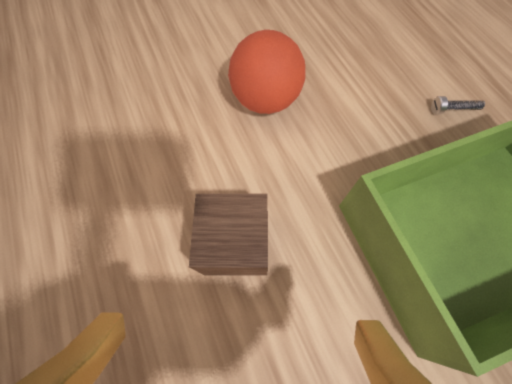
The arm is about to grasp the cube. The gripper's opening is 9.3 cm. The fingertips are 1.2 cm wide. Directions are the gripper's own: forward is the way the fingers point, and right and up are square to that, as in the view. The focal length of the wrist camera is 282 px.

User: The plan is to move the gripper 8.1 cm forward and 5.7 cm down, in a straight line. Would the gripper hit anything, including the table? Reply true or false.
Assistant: true

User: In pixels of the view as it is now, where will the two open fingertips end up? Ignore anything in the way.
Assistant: (186, 317) and (313, 321)

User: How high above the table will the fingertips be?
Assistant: -1.8 cm

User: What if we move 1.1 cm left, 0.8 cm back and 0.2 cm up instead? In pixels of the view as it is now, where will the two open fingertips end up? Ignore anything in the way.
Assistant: (86, 335) and (332, 343)

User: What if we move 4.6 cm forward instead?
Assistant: (164, 270) and (329, 274)
